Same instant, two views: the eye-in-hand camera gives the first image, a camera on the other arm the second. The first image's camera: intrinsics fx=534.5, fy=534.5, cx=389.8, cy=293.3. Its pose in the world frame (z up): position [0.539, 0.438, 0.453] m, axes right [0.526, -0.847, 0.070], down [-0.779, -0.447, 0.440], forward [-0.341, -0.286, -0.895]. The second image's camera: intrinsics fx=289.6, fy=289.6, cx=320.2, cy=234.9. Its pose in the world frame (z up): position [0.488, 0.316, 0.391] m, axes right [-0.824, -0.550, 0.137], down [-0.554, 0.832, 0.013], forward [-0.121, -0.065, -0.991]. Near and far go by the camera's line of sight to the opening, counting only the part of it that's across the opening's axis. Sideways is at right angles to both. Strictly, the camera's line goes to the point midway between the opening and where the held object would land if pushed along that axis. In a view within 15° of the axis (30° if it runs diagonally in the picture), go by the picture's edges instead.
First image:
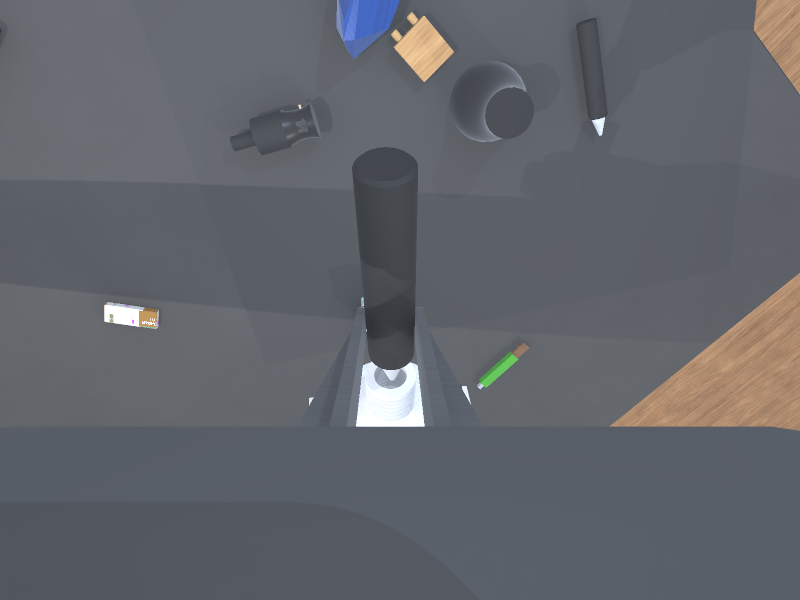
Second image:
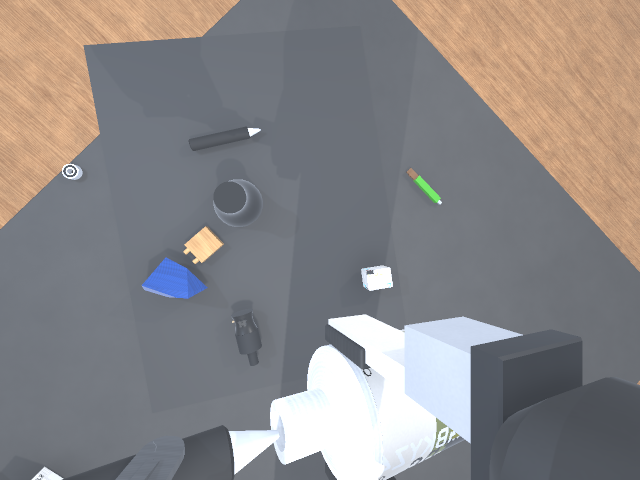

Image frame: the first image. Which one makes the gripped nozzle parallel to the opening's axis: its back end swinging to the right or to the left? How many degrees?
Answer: 1.2° right
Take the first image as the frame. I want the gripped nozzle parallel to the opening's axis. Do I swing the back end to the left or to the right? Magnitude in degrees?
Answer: 1.2° right
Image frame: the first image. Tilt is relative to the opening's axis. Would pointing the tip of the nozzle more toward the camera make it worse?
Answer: No
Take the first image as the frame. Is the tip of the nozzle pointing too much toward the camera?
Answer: No
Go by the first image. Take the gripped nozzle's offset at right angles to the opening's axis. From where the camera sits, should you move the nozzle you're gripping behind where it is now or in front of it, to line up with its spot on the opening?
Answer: Behind
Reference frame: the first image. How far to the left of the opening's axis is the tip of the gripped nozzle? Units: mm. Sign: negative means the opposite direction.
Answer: -1
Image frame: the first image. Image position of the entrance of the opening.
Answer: (390, 375)
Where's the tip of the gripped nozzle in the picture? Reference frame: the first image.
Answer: (392, 377)
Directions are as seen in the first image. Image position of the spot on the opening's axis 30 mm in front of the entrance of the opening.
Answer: (390, 319)
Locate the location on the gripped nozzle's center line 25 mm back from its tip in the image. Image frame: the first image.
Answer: (390, 334)
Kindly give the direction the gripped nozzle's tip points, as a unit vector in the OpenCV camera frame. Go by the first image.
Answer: [0.02, 0.66, 0.75]
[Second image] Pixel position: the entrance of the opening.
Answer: (278, 430)
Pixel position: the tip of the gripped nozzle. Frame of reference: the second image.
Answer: (277, 434)
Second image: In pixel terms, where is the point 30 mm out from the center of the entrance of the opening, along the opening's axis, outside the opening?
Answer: (176, 464)
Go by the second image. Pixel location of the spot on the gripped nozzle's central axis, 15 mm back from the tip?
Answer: (230, 452)
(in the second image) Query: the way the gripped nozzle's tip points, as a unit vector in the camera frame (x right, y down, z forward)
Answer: [0.87, -0.02, 0.50]
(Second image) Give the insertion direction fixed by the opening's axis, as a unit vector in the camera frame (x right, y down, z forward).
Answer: [0.88, 0.00, 0.47]
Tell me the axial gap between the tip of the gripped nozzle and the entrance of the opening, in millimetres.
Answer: 1
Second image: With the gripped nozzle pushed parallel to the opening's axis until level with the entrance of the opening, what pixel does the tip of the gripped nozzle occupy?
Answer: (280, 433)
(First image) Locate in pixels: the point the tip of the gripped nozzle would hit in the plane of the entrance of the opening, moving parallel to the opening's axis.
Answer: (392, 379)
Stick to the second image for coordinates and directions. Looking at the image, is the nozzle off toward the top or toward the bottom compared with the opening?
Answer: It's off toward the bottom of the image.
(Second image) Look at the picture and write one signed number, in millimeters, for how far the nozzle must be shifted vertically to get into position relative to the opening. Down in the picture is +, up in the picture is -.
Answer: -1 mm
